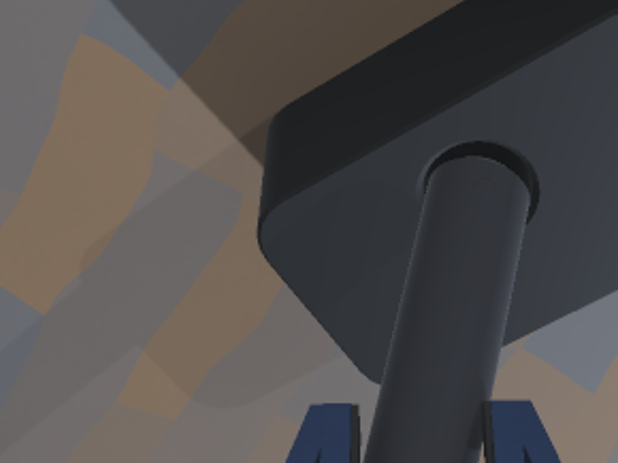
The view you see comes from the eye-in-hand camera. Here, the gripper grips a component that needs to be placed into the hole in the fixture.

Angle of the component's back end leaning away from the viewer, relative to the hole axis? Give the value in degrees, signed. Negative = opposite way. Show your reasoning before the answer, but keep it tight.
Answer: Tip at [481, 182]
30 mm back along its center line: [442, 363]
If it were straight, that would be at [492, 314]
The difference has a component of 55.0 px away from the viewer
At about 6.32 px/mm, that's 55.0 / 6.32 = 8.7 mm
Its back end leans asin(8.7 / 30) = 17° that way, so its tip points toward the viewer
Answer: 17
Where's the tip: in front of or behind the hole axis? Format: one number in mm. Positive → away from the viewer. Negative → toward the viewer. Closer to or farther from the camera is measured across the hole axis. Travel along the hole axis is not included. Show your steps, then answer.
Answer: Tip at [481, 182], hole at [478, 194]
Gap along the axis ≈ 9.7 mm
Pushed straight in, it lands at [478, 145]
Its miss has a component of 48.6 px toward the viewer
Scale that way ≈ 6.11 px/mm
Offset = 48.6 / 6.11 = 8.0 mm
Answer: -8.0
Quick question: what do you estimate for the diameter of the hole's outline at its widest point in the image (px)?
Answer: 110 px
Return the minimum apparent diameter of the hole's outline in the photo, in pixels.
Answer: 96 px
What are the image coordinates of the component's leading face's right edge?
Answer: [518, 186]
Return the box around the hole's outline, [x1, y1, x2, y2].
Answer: [422, 145, 532, 241]
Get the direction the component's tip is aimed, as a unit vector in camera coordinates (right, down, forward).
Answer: [0.16, -0.89, 0.43]
